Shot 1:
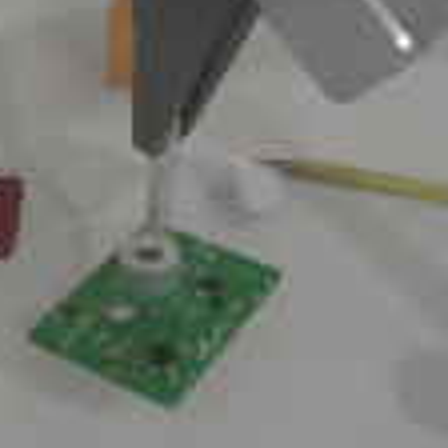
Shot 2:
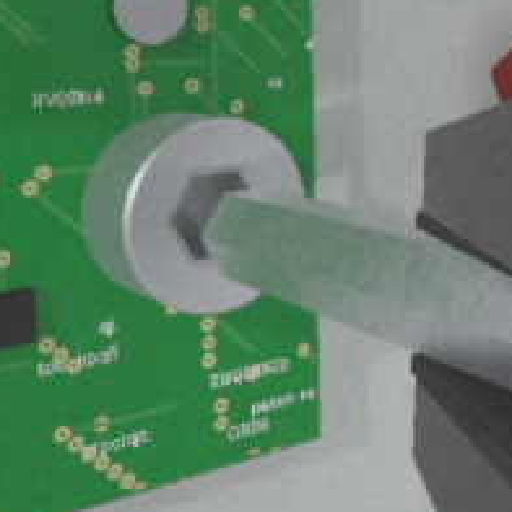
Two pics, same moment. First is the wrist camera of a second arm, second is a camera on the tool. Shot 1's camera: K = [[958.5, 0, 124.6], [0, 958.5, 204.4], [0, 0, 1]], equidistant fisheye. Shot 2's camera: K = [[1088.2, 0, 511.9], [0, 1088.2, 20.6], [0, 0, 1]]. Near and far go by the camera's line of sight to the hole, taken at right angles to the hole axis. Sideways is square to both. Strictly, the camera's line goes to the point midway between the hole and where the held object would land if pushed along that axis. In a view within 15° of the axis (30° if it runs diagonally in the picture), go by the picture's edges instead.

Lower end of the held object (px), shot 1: (156, 231)
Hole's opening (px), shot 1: (149, 251)
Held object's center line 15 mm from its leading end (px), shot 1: (160, 190)
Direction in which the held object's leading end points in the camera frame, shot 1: [-0.05, 0.80, 0.59]
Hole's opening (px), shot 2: (221, 216)
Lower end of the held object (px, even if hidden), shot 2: (243, 231)
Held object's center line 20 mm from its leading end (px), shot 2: (359, 266)
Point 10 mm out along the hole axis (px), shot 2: (272, 229)
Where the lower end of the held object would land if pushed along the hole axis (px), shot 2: (199, 219)
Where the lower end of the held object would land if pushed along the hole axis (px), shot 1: (155, 254)

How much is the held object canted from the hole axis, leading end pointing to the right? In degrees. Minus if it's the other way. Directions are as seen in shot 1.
-2

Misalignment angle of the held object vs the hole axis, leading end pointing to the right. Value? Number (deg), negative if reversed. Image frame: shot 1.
-2

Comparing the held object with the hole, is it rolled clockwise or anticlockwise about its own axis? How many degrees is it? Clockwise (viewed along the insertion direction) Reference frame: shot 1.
2 degrees clockwise

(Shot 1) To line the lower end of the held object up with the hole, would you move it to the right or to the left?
Left

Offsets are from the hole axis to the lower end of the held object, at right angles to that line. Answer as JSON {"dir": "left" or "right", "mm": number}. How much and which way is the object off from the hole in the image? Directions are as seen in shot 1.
{"dir": "right", "mm": 1.9}

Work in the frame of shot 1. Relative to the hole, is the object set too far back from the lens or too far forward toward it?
Too far forward toward the lens, 1.1 mm.

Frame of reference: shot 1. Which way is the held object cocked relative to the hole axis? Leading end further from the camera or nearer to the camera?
Further

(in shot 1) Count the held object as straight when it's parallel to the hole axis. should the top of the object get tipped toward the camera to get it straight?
no
